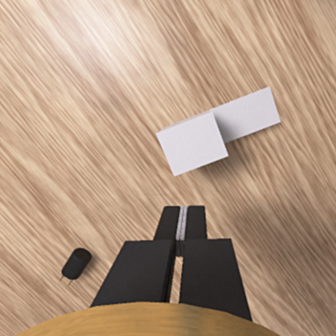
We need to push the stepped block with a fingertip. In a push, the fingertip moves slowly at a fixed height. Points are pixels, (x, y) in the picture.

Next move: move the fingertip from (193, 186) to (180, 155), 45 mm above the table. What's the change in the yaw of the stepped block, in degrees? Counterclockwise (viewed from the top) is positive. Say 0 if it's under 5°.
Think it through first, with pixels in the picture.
In the picture, it goes mostly up.
The center of mass is at (203, 134).
The push's line passes left of the center of mass.
Pushing up, left of the center of mass, turns it clockwise.
Answer: -15
